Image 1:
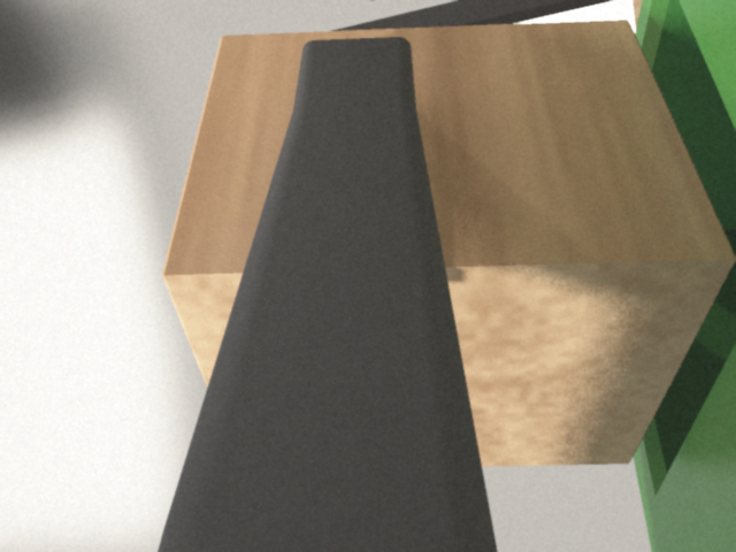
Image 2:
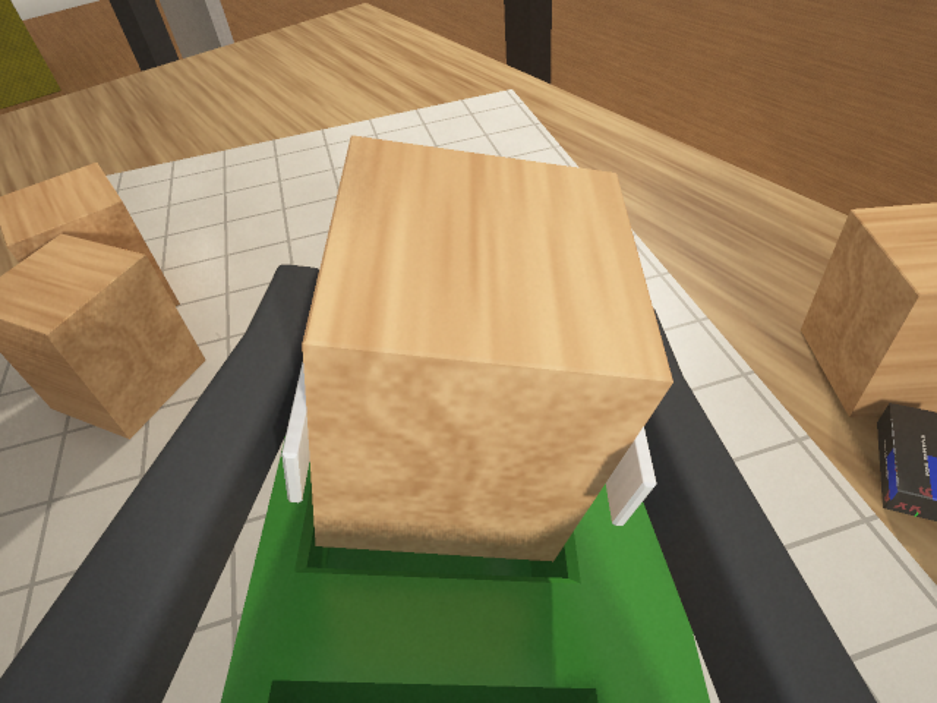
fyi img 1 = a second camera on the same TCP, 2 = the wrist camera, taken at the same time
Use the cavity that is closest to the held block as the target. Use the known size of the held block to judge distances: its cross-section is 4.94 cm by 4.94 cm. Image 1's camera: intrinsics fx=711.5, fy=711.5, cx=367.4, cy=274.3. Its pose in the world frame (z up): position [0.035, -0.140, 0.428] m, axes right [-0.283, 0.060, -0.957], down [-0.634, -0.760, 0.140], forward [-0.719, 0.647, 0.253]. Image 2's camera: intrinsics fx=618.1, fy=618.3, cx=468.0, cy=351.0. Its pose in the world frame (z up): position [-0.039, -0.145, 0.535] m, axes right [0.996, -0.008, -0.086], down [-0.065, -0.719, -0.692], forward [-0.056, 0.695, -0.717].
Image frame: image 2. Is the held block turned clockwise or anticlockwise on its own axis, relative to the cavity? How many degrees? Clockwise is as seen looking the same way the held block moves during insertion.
0°
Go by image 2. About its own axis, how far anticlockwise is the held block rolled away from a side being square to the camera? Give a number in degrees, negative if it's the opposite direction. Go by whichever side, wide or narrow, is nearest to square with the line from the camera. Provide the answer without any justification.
10
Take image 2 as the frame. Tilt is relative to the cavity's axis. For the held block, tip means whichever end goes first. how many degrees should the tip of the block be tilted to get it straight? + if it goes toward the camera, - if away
+3°
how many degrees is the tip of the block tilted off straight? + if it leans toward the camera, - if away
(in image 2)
-3°
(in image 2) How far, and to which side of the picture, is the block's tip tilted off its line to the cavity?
3° to the left
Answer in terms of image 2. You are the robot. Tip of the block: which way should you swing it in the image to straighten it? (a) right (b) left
a
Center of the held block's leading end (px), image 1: [630, 246]
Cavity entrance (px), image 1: [658, 236]
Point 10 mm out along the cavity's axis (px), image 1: [592, 237]
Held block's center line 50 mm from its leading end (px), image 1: [313, 256]
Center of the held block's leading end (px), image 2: [440, 451]
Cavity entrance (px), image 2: [443, 457]
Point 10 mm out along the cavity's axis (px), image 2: [447, 432]
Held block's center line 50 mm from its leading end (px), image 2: [476, 300]
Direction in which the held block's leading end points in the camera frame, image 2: [-0.16, 0.64, 0.75]
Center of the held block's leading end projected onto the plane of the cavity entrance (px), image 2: [439, 461]
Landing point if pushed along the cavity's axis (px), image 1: [658, 246]
